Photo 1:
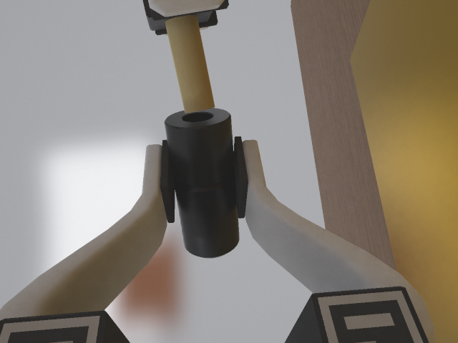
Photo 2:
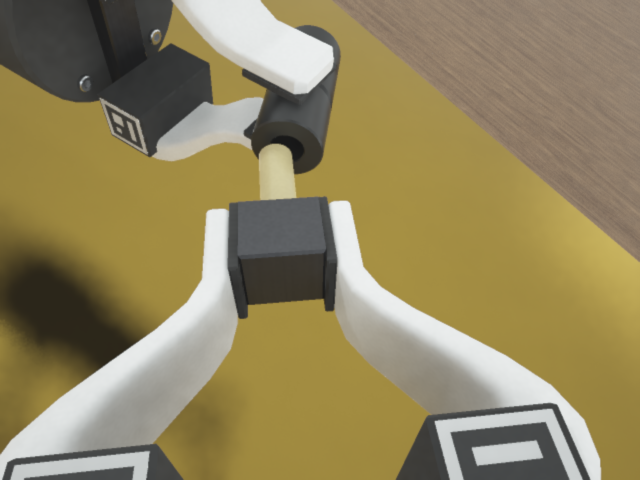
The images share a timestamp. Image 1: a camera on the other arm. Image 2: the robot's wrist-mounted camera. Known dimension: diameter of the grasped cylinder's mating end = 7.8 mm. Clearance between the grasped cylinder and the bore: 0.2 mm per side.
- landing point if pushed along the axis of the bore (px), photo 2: (277, 150)
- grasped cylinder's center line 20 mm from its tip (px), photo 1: (182, 27)
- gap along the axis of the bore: 2 mm
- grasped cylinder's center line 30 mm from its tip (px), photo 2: (282, 255)
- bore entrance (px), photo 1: (197, 116)
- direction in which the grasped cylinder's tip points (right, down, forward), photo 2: [-0.11, -0.75, 0.65]
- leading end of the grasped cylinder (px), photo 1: (200, 110)
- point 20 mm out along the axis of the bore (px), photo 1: (188, 35)
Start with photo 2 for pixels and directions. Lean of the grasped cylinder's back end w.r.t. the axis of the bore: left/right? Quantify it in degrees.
right, 12.0°
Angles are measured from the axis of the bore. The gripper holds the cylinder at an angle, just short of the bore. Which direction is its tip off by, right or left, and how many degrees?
Left, 12.0 degrees
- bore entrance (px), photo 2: (286, 149)
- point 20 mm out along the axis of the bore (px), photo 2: (271, 213)
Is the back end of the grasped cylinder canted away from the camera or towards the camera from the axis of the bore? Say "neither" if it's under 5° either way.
towards
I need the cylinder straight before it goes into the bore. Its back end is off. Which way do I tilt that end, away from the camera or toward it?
Away from the camera.
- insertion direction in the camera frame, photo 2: [0.13, -0.80, 0.59]
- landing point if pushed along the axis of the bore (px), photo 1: (201, 119)
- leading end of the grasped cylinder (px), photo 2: (275, 157)
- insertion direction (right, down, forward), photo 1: [0.07, 0.89, 0.44]
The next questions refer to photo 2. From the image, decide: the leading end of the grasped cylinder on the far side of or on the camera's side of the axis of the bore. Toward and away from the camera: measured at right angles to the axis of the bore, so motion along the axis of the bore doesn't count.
far side
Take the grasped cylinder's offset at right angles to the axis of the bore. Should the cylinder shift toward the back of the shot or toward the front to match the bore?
Toward the front
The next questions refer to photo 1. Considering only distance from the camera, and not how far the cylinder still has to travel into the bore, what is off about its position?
It is too close to the camera
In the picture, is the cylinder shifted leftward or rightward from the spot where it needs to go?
It's shifted rightward.
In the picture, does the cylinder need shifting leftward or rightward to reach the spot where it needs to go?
It needs shifting leftward.
